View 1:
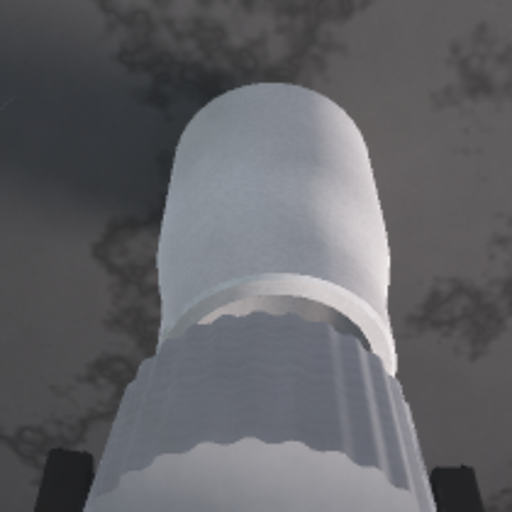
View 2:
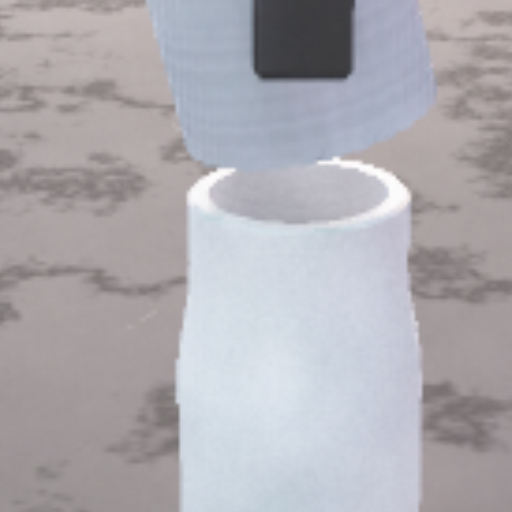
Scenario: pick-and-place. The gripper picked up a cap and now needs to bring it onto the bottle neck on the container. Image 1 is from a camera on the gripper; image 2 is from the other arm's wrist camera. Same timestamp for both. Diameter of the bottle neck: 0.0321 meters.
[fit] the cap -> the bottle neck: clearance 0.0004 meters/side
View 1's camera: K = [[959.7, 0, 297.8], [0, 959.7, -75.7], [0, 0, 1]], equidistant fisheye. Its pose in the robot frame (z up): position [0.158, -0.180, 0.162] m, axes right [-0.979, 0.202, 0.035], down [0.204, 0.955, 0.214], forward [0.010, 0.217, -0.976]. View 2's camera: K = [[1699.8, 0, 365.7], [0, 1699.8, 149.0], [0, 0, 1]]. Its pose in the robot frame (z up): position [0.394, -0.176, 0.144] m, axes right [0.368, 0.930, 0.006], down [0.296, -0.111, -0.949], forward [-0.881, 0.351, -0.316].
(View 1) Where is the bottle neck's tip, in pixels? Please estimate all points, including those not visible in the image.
(276, 373)

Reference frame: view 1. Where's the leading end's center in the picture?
(264, 441)

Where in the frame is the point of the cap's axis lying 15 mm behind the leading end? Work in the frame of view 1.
(262, 507)

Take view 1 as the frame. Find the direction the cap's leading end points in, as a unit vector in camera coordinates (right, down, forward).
[-0.01, 0.01, 1.00]

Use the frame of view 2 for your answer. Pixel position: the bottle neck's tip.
(298, 191)

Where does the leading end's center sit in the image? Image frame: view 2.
(311, 116)

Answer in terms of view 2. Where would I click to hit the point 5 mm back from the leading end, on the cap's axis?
(303, 84)

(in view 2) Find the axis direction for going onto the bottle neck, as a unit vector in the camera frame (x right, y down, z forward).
[-0.01, 0.95, 0.32]

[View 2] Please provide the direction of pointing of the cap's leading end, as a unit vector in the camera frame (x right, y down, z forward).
[0.21, 0.91, 0.36]

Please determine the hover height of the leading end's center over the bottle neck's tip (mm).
11.8 mm

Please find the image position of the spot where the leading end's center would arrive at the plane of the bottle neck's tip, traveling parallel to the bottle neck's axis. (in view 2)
(312, 194)

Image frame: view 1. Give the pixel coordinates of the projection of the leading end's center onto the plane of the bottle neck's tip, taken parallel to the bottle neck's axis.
(264, 383)

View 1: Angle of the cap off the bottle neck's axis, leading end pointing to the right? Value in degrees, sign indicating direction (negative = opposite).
+1

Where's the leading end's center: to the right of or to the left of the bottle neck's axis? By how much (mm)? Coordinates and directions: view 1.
left, 1.6 mm

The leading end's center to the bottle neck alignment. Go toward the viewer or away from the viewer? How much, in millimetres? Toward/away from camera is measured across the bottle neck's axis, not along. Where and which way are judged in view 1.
toward, 1.7 mm

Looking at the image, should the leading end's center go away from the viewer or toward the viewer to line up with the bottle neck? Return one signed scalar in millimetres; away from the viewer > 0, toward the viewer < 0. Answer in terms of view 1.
-1.7

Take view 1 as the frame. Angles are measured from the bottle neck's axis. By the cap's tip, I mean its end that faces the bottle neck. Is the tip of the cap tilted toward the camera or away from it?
away

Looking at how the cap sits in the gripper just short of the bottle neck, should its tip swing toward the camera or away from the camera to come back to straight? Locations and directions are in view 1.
Its tip should swing 13° toward the camera.

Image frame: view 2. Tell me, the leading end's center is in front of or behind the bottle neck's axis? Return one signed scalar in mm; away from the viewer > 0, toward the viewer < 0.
-1.4

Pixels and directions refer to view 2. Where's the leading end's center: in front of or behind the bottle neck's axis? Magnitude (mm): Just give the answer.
in front, 1.4 mm
